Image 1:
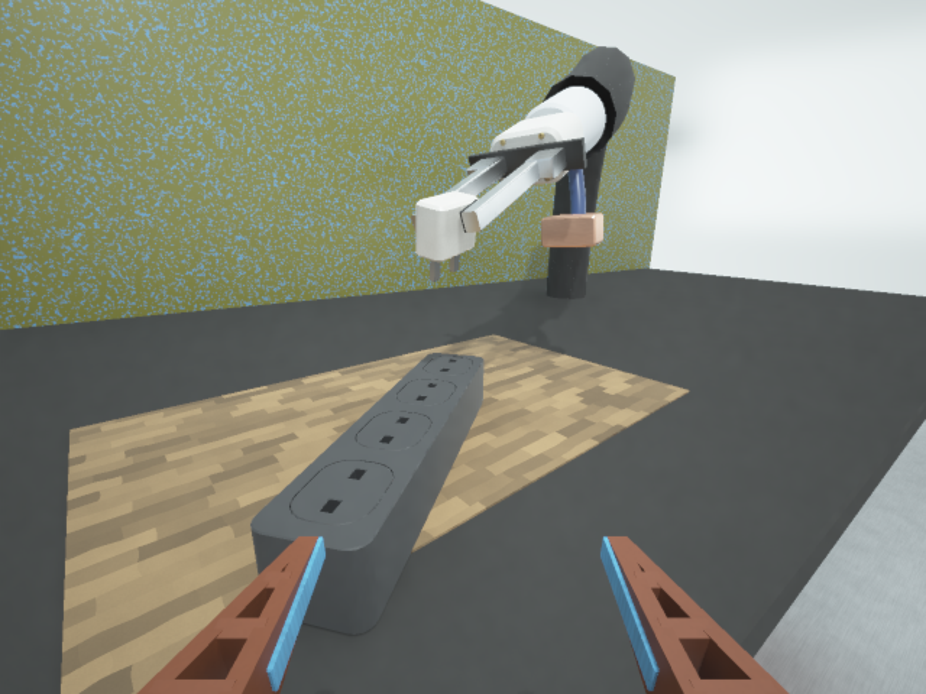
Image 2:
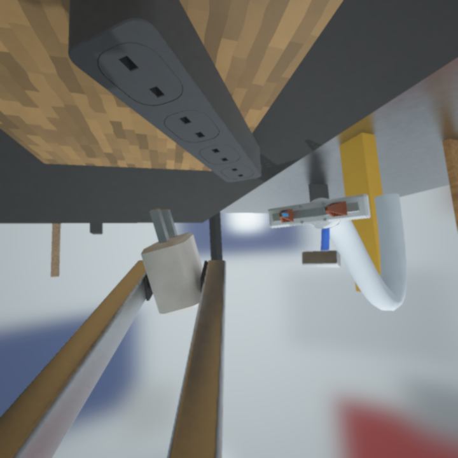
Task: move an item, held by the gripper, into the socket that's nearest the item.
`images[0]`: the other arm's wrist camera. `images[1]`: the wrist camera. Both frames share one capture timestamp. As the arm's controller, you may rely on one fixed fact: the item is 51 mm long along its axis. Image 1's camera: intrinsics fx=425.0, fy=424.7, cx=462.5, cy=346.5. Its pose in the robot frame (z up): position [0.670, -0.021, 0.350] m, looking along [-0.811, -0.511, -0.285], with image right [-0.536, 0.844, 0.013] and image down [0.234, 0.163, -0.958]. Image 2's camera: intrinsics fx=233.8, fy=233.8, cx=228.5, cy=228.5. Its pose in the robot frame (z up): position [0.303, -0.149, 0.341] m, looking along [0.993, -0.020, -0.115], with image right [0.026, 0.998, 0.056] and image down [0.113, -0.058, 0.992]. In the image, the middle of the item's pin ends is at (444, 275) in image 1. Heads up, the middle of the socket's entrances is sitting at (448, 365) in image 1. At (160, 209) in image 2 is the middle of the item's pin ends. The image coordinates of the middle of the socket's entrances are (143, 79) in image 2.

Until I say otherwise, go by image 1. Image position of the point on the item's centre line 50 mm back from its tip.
(448, 201)
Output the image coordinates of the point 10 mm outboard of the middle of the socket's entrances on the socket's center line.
(448, 352)
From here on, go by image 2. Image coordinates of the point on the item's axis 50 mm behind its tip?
(185, 294)
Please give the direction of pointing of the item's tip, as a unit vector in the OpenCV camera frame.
[-0.26, -0.96, -0.09]
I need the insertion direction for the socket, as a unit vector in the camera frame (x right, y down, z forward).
[-0.06, -0.99, 0.11]
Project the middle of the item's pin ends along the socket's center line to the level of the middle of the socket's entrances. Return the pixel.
(158, 93)
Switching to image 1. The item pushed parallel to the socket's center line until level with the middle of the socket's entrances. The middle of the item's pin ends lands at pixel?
(444, 370)
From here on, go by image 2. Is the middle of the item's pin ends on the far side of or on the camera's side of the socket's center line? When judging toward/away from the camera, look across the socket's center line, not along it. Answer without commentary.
Far side
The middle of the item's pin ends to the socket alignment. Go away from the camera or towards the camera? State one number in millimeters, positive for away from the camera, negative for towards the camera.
-9.5
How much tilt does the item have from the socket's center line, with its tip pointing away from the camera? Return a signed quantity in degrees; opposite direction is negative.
-7
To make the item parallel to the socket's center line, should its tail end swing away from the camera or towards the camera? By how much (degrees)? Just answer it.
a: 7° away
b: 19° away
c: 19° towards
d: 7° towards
d
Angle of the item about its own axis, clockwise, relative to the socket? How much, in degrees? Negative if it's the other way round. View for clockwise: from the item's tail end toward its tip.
+21
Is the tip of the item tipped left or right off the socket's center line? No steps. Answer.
Left
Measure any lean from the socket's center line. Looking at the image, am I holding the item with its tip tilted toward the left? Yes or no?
Yes
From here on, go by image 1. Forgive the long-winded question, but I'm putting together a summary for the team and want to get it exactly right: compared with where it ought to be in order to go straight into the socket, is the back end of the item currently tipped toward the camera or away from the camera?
Toward
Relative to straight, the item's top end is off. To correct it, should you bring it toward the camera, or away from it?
away
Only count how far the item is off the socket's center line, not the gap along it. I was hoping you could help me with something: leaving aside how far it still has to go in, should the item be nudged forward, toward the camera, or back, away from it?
back
